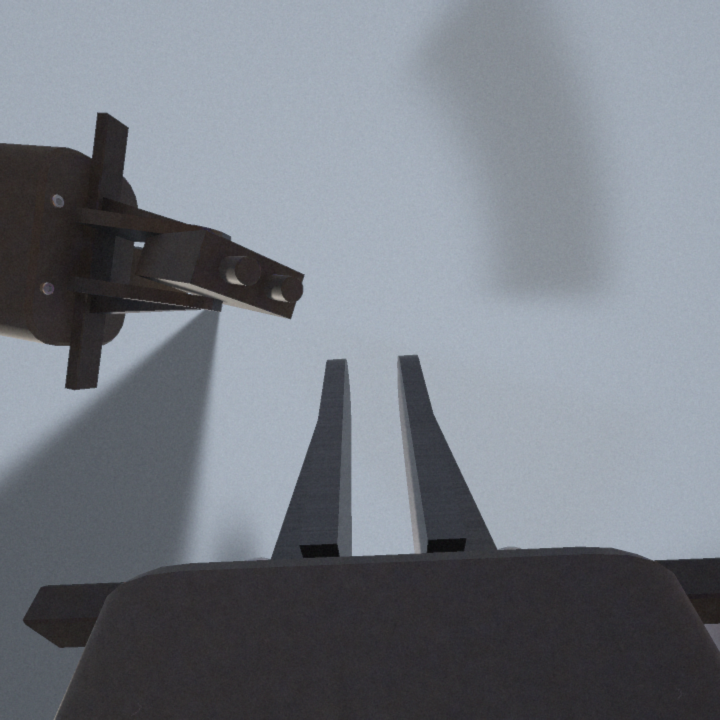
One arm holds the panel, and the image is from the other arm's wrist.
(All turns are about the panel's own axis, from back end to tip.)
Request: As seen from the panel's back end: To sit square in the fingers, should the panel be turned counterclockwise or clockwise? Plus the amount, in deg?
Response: clockwise, 8 degrees

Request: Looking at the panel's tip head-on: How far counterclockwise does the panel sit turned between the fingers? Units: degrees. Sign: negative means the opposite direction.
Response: -8
